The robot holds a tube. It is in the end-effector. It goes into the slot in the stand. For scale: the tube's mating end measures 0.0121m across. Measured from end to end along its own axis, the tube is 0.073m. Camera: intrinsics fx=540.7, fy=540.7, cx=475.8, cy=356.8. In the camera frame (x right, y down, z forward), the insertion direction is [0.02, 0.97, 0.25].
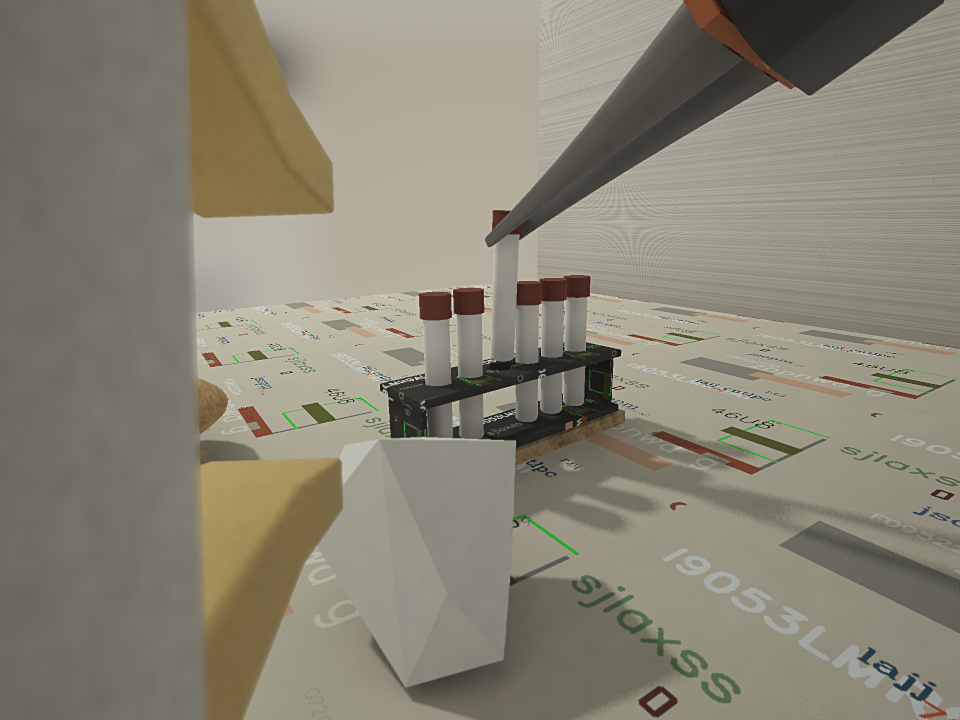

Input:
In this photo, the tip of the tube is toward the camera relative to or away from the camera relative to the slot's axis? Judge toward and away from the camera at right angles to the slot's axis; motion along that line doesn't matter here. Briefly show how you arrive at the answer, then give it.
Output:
Bottom at (502, 358), slot at (499, 366)
Gap along the axis ≈ 2.9 mm
Pushed straight in, it lands at (502, 363)
Its miss has a component of 3.2 px away from the camera
Scale that way ≈ 0.52 px/mm
Offset = 3.2 / 0.52 = 6.2 mm
So: away
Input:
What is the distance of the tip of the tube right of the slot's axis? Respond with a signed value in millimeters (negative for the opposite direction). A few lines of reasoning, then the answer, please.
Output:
Bottom at (502, 358), slot at (499, 366)
Gap along the axis ≈ 2.9 mm
Pushed straight in, it lands at (502, 363)
Its miss has a component of 2.5 px right
Scale that way ≈ 1.96 px/mm
Offset = 2.5 / 1.96 = 1.3 mm
So: +1.3
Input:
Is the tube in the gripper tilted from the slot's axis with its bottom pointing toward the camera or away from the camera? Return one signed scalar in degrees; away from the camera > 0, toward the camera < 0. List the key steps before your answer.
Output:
If it were straight, the tube would be seen about 75° from end-on
It's seen about 73° from end-on
Its back end leans 75 - 73 = 2° toward the camera, so its bottom points away from the camera
So: +2
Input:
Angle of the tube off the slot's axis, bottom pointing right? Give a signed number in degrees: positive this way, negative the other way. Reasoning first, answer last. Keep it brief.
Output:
Bottom at (502, 358)
50 mm back along its center line: (505, 260)
If it were straight, that would be at (501, 260)
The difference has a component of 4.4 px right
At about 2.04 px/mm, that's 4.4 / 2.04 = 2.2 mm
Its back end leans asin(2.2 / 50) = 3° that way, so its bottom points left
So: -3
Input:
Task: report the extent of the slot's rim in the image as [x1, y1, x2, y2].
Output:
[486, 363, 513, 370]
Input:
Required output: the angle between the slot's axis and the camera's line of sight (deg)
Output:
74 degrees
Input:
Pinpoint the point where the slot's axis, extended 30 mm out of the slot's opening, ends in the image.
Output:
(499, 308)
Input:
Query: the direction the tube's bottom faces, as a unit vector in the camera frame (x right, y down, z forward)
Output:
[-0.02, 0.96, 0.28]
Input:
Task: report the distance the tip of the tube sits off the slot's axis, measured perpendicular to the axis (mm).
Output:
6.3 mm
